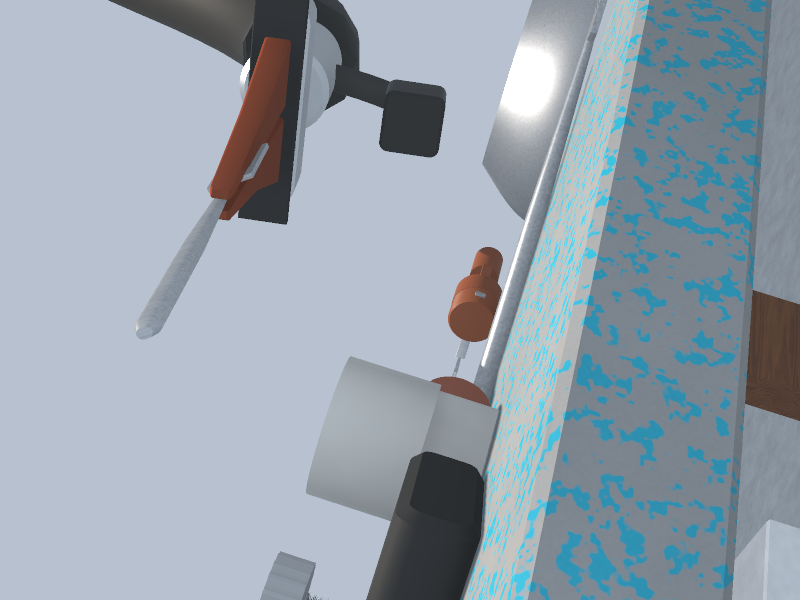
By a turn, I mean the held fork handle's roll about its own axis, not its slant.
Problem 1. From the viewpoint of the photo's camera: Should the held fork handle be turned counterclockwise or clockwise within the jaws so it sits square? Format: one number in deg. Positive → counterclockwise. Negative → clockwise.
-28
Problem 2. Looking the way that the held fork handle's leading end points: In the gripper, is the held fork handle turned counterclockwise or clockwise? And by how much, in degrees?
Clockwise, 28°
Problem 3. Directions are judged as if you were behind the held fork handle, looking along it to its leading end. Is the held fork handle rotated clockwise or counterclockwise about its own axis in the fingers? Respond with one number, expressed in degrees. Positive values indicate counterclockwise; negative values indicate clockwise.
-28
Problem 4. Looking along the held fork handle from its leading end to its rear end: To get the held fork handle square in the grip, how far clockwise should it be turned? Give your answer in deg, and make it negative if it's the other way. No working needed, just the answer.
28
